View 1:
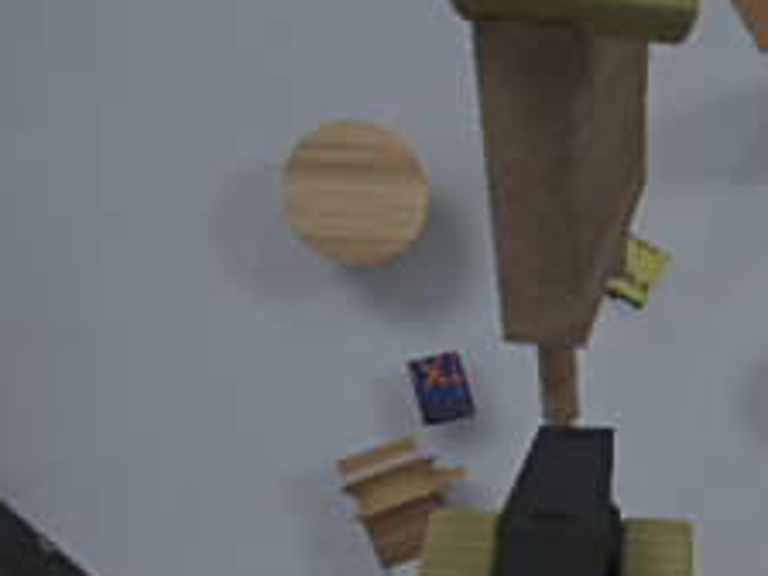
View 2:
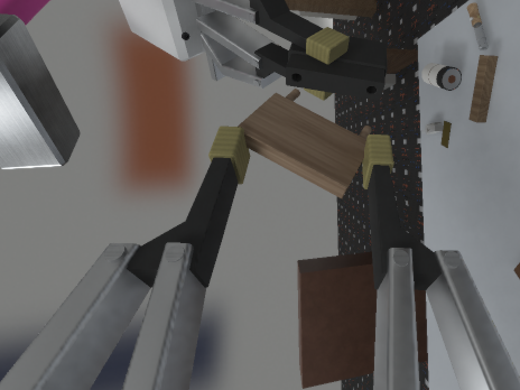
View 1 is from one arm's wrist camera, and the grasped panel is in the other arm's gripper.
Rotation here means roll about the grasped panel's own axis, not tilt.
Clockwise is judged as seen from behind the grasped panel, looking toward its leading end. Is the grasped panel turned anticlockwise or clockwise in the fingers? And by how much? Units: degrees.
11° clockwise
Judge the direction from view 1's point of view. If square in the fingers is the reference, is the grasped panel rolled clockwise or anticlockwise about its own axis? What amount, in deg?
11° clockwise
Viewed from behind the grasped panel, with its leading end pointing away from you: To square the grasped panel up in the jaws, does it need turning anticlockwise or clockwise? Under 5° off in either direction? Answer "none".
Anticlockwise
